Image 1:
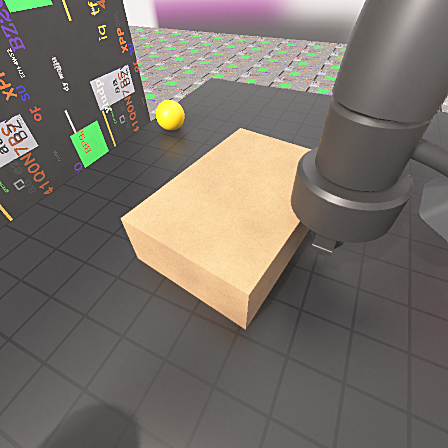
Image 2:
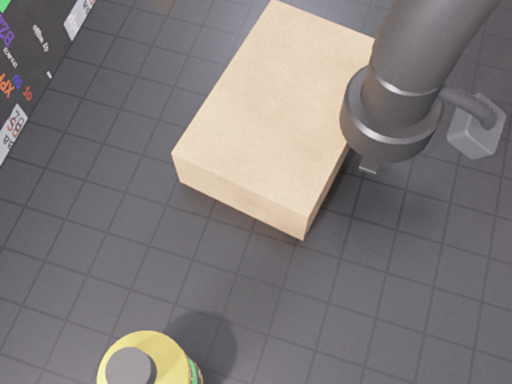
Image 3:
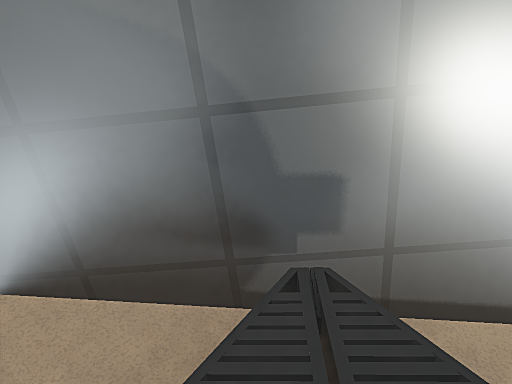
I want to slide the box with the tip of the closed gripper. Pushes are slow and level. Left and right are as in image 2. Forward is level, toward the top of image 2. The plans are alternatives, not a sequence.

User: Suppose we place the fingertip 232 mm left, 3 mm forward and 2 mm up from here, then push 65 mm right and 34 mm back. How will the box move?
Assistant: It slides, and turns counterclockwise by about 15° (seen from above).

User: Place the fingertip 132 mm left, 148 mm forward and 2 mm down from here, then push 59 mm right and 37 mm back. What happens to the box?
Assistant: It slides, and turns clockwise by about 20° (seen from above).

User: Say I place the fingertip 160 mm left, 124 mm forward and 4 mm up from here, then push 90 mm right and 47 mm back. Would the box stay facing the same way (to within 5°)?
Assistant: No
